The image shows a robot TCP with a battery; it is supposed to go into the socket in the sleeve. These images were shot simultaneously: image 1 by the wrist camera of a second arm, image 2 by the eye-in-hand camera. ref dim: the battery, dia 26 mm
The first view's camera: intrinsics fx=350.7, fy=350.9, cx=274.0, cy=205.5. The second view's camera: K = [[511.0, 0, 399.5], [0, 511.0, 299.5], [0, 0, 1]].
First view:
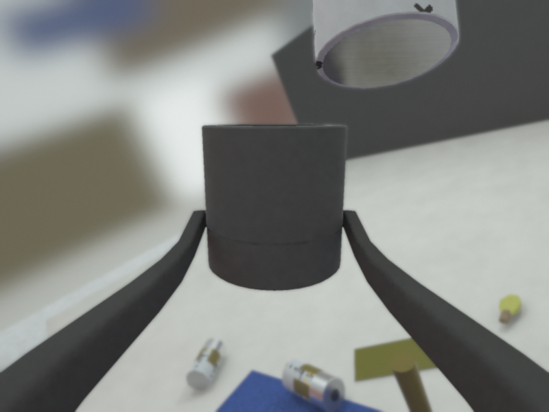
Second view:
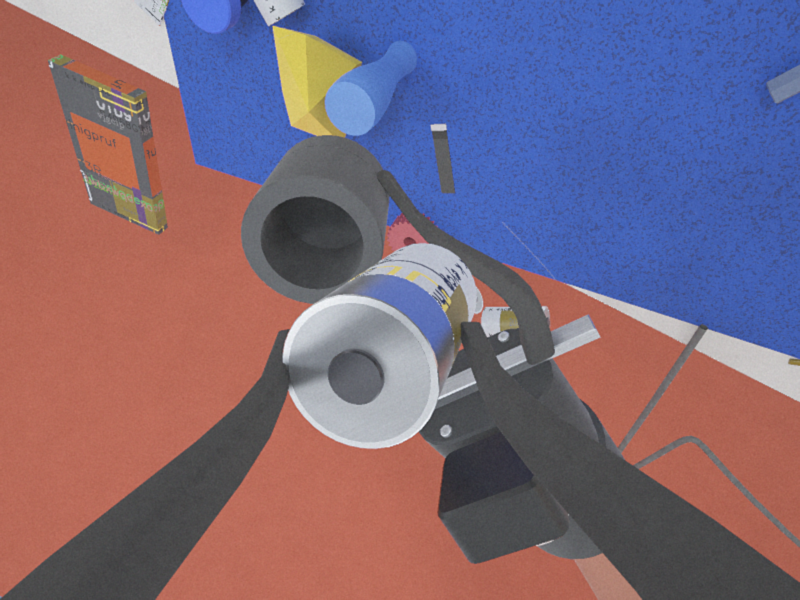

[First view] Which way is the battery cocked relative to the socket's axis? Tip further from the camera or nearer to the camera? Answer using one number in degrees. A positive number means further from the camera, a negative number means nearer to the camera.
-21
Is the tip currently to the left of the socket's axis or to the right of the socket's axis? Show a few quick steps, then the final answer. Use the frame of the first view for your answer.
Tip at (383, 59), socket at (274, 125)
Gap along the axis ≈ 12.8 mm
Pushed straight in, it lands at (378, 127)
Its miss has a component of 102.6 px to the right
Scale that way ≈ 4.35 px/mm
Offset = 102.6 / 4.35 = 23.6 mm
Final answer: Right
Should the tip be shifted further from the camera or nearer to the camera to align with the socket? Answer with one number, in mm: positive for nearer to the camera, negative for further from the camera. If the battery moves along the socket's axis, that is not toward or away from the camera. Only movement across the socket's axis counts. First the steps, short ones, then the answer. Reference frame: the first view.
The first view: tip at (383, 59), socket at (274, 125)
The second view: tip at (424, 295), socket at (312, 245)
Let g be the gap along the axis, d the offset away from the first view's camera, and s the offset to the right in the first view
s ≈ 23.6 mm
In the first view it looks 12.4 mm out along the axis: 1.0 g + 0.02 d = 12.4
In the second view it looks 29.7 mm across the axis (right is positive): -0.75 d + 0.66 s = 29.7
Solving: g = 12.8 mm, d = -18.8 mm
Final answer: -18.8
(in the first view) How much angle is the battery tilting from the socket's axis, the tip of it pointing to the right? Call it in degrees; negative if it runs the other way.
5
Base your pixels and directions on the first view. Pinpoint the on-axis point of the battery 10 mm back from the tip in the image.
(379, 11)
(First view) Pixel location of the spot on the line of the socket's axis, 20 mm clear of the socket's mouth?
(274, 42)
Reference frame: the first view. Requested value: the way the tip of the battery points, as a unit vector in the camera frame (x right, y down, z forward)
[0.04, 0.99, -0.12]
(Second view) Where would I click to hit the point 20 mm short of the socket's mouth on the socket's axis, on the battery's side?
(297, 284)
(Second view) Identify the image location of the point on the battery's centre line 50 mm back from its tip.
(357, 375)
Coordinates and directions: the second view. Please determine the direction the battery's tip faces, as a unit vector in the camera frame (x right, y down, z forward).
[0.25, -0.26, 0.93]
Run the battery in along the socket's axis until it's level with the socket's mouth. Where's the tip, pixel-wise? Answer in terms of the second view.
(423, 270)
